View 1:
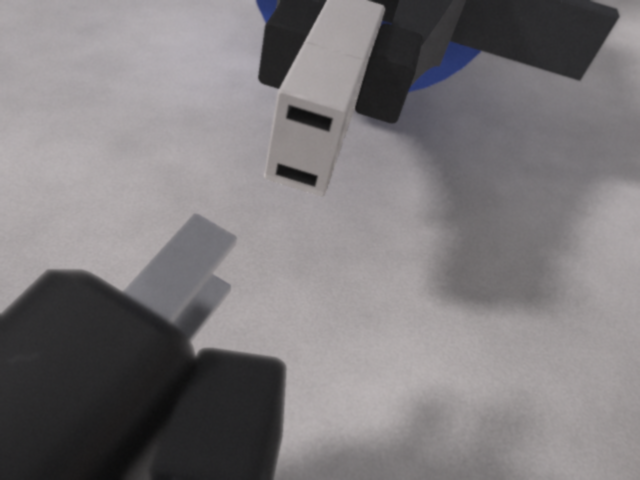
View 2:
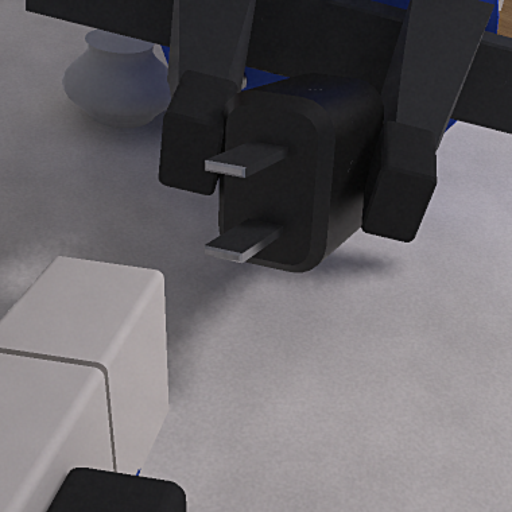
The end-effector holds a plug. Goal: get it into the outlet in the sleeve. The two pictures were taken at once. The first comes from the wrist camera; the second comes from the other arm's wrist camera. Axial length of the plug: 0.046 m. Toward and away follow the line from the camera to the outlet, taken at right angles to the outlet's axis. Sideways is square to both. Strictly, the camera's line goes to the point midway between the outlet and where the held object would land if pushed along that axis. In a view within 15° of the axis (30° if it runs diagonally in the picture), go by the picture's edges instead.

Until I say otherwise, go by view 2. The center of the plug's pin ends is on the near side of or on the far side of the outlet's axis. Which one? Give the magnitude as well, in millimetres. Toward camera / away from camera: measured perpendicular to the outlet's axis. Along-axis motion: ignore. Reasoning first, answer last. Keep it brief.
View 2: tip at (222, 213), outlet at (115, 337)
View 1: tip at (215, 253), outlet at (302, 148)
Let g be the gap along the axis, d the offset away from view 2's camera, and s the offset to the right in view 2
s ≈ 3.6 mm
In view 2 it looks 22.8 mm out along the axis: 0.66 g - 0.75 d + 0.02 s = 22.8
In view 1 it looks 17.6 mm out along the axis: 0.63 g + 0.64 d + 0.45 s = 17.6
Solving: g = 29.6 mm, d = -4.2 mm
Answer: Near side, 4.2 mm
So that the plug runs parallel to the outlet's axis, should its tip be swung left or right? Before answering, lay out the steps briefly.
Tip at (222, 213)
30 mm back along its center line: (302, 169)
If it were straight, that would be at (263, 139)
The difference has a component of 48.1 px right
At about 5.76 px/mm, that's 48.1 / 5.76 = 8.4 mm
Its rear end leans asin(8.4 / 30) = 16° that way, so its tip points left
Answer: Right
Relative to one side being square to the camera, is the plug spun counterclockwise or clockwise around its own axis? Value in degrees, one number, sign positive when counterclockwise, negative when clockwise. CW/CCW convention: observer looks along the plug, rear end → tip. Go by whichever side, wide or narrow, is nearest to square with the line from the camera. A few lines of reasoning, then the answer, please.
Across its tip, its midline runs from (221, 259) to (223, 164)
Square to the camera, that would run from (247, 256) to (197, 168)
So it's rolled about 35° counterclockwise
Answer: 35
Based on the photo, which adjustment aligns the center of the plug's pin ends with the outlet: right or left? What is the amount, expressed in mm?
Left, 3.6 mm
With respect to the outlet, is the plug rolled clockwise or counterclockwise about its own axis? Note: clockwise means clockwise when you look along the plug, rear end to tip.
Clockwise
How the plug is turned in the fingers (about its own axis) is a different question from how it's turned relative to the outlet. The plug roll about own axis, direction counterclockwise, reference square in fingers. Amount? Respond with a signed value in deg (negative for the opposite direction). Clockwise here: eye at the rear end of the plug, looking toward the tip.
-10
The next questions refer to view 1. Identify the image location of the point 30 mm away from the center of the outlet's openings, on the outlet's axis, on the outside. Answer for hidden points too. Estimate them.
(248, 275)
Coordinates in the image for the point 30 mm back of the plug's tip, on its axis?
(51, 450)
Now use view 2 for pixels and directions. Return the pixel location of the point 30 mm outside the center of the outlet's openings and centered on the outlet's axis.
(189, 220)
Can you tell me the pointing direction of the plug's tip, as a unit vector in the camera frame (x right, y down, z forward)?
[-0.35, 0.38, -0.85]
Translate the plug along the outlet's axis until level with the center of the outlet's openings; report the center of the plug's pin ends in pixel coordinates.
(158, 329)
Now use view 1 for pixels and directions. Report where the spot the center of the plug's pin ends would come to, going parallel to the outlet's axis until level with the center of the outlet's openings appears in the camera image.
(276, 130)
